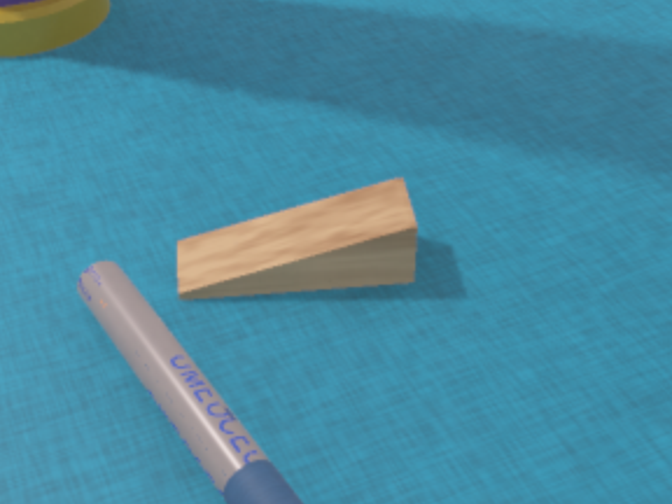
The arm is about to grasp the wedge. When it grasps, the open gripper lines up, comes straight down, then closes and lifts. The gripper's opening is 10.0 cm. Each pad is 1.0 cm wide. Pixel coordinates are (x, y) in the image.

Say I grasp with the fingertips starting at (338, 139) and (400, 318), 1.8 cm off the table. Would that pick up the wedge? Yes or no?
Yes
